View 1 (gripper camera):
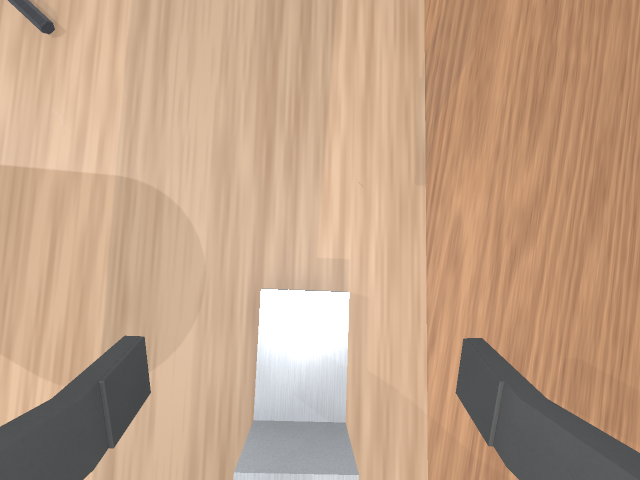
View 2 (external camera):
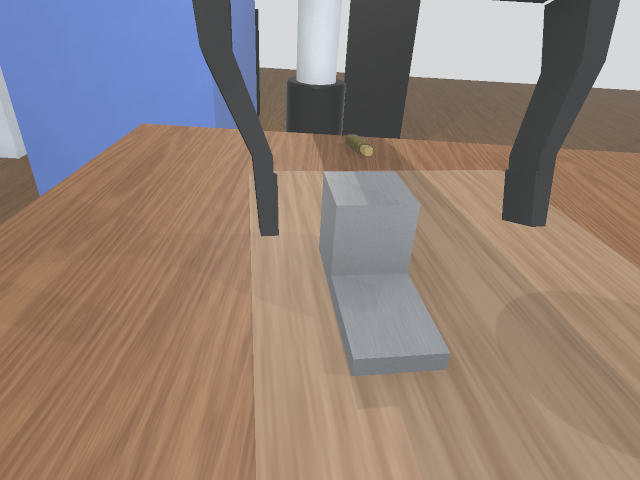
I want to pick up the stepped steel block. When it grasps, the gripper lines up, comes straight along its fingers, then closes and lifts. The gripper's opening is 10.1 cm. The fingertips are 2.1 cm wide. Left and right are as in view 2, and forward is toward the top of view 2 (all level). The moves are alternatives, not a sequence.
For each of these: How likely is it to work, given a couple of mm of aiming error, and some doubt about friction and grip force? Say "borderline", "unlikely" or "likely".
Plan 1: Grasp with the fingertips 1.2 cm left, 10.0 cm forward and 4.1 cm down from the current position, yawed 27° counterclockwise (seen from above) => unlikely
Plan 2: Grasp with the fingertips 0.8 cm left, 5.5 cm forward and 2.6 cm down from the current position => likely
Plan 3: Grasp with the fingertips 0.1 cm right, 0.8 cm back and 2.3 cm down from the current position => unlikely
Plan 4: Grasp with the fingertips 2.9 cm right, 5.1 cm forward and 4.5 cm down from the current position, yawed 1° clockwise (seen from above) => unlikely
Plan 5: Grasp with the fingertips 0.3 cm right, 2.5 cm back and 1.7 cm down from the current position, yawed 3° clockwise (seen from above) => unlikely
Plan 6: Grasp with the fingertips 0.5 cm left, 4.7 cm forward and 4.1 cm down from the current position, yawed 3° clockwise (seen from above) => likely
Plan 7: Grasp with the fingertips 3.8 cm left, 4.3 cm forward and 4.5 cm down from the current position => unlikely
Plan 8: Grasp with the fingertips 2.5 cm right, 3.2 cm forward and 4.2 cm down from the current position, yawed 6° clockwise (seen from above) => borderline
